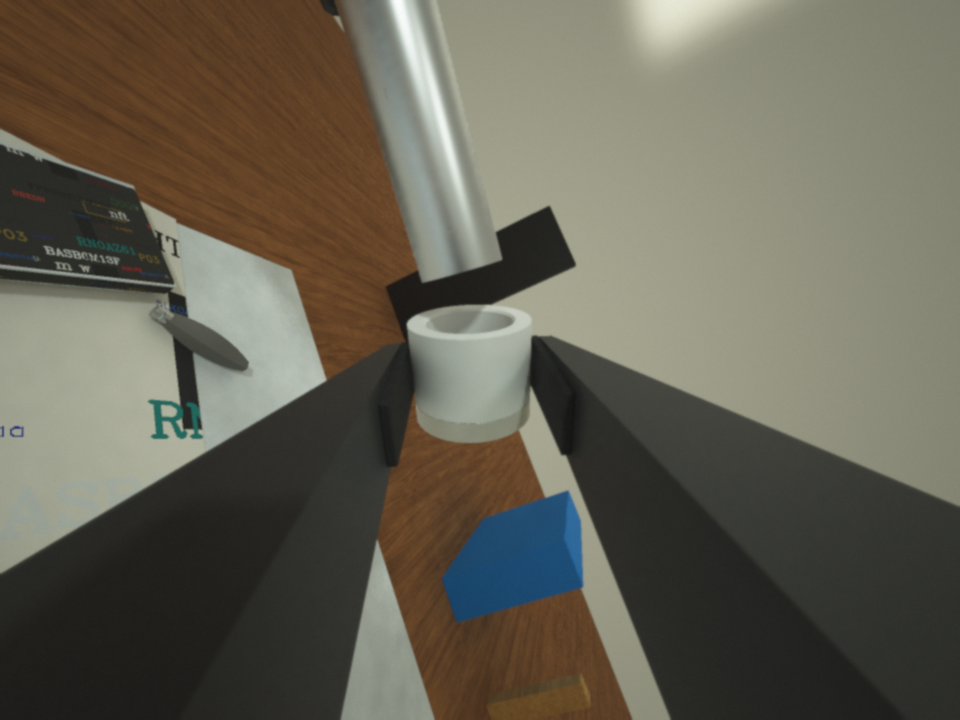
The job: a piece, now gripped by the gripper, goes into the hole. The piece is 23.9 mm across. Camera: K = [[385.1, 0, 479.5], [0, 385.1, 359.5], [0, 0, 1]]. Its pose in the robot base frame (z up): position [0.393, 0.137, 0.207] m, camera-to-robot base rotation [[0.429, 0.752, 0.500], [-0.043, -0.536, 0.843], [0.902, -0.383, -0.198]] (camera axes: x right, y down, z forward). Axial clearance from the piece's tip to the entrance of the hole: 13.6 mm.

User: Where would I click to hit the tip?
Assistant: (462, 271)
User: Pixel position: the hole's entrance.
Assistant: (469, 319)
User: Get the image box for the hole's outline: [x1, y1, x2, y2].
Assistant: [426, 308, 513, 333]
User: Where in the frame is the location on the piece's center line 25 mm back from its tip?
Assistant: (436, 180)
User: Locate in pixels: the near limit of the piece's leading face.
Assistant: (460, 272)
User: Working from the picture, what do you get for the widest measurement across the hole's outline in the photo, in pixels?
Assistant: 87
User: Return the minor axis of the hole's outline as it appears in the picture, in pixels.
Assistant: 24
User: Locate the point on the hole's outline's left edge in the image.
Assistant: (425, 321)
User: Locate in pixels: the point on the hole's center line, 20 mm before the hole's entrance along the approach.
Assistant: (466, 249)
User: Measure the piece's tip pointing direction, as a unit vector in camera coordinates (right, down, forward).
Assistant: [0.27, 0.93, 0.25]
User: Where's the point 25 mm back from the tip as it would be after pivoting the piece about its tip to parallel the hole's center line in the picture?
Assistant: (457, 175)
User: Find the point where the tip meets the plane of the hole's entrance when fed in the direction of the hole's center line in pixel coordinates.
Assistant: (464, 316)
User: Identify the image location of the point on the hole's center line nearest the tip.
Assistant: (467, 272)
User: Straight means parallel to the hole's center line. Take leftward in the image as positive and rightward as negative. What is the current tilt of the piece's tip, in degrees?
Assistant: -13°
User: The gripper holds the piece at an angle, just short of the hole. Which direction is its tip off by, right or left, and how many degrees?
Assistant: Right, 13 degrees
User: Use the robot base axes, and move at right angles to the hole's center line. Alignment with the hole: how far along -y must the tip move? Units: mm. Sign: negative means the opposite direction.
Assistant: 3.4
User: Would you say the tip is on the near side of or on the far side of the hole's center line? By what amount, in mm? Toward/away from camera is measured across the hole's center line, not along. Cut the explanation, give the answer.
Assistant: 3.4 mm to the far side
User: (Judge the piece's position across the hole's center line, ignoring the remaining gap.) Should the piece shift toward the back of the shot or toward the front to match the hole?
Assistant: Toward the front
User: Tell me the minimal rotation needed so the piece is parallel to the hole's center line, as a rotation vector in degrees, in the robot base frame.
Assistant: [5, 13, 5]
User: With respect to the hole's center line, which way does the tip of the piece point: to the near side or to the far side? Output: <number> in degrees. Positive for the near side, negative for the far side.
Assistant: 7
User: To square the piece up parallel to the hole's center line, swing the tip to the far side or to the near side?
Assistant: far side
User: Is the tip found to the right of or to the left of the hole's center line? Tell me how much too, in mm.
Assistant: 1.5 mm left
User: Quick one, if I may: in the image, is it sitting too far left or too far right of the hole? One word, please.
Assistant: left
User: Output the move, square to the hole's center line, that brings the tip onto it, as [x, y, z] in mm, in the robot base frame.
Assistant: [0.0, -3.4, 1.7]
